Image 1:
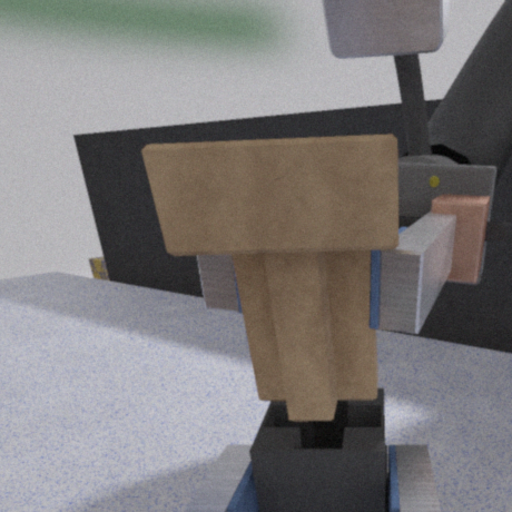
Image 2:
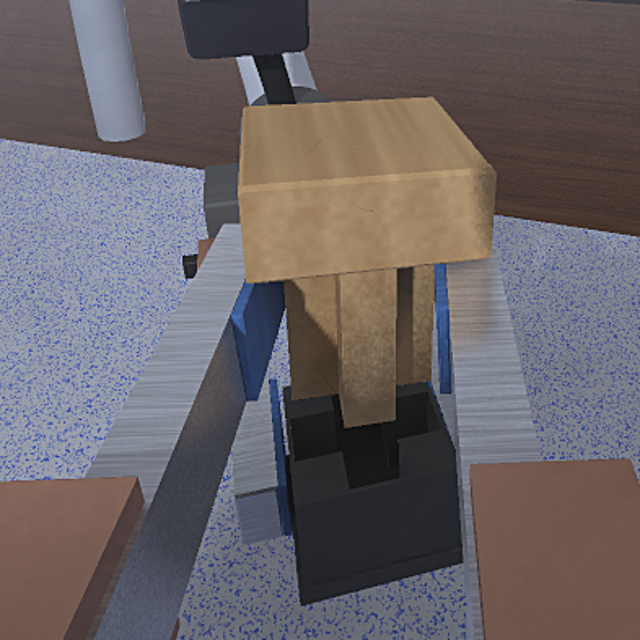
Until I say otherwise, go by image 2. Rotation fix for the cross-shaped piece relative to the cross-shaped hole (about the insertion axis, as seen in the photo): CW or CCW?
CCW
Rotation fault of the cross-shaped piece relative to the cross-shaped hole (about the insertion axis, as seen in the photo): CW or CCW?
CW
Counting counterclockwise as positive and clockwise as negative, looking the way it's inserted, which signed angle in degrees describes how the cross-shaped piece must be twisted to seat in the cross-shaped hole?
2°
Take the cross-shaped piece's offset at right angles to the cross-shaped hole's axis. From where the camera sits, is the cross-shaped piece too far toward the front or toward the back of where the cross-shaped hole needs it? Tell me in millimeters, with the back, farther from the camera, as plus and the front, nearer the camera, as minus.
+5 mm
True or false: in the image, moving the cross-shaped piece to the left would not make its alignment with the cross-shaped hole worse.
False
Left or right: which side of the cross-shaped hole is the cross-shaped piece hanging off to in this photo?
left
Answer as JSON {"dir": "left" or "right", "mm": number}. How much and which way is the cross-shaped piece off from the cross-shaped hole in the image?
{"dir": "left", "mm": 1}
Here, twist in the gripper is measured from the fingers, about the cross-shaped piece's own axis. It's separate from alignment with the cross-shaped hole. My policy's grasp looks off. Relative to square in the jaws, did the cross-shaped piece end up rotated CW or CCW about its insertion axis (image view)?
CCW
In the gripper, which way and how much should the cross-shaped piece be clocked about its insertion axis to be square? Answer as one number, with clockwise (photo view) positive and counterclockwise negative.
13°
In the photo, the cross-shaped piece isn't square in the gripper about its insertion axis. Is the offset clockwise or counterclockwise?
Counterclockwise
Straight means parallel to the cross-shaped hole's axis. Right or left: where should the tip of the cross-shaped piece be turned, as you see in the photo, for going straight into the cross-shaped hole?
right
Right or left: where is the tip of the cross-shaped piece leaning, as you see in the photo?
left
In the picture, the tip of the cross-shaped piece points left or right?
left
